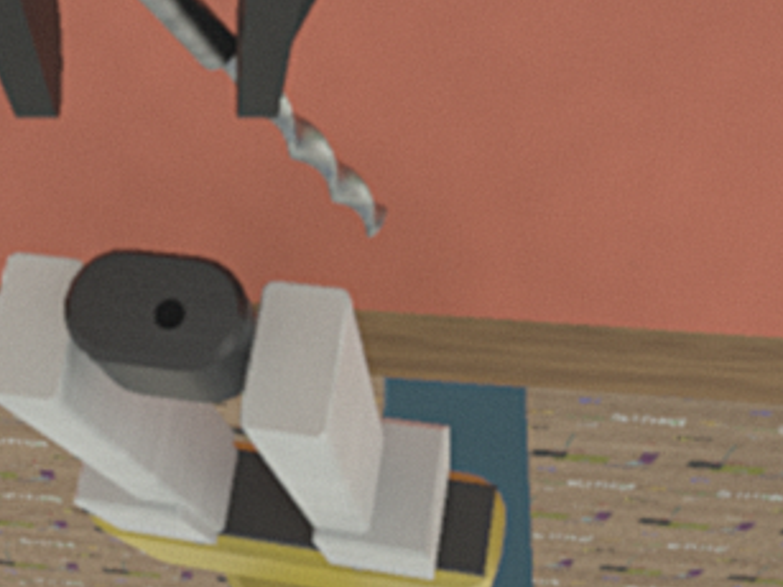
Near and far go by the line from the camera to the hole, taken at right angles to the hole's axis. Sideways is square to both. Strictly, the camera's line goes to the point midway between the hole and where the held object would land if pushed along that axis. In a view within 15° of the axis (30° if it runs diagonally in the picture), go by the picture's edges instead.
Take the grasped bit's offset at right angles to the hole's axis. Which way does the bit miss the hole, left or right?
right

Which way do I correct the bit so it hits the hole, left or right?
left

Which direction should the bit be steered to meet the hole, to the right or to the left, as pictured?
It should be steered to the left.

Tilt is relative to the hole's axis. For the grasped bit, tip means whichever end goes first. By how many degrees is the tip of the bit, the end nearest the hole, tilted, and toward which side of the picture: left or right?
16° to the right

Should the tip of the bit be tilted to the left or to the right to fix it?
The tip should be tilted to the left.

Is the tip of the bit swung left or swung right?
It's swung right.

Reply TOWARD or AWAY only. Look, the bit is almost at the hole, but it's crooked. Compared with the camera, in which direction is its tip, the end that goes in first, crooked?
TOWARD

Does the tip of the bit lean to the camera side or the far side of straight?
It leans to the camera side, by 13°.

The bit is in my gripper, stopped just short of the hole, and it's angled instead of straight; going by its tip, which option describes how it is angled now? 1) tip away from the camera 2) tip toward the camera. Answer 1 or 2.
2
